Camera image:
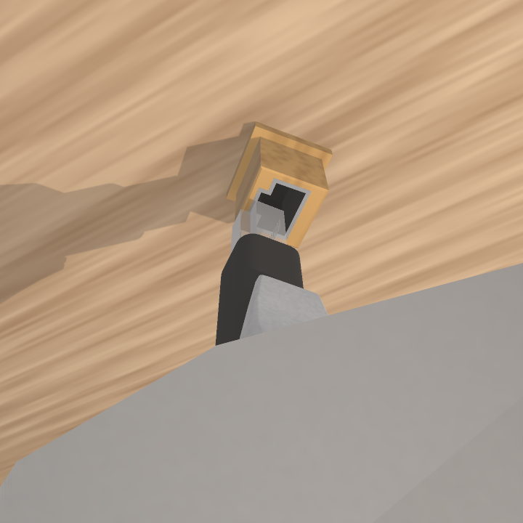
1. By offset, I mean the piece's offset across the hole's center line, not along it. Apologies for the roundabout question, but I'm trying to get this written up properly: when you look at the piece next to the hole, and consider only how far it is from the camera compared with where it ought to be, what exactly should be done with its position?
Move it closer to the camera
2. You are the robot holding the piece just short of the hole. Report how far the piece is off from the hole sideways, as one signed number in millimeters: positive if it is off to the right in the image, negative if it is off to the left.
-5 mm
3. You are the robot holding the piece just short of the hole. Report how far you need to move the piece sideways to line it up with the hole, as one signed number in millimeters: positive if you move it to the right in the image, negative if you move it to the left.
+5 mm
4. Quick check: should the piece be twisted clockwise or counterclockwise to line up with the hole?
counterclockwise
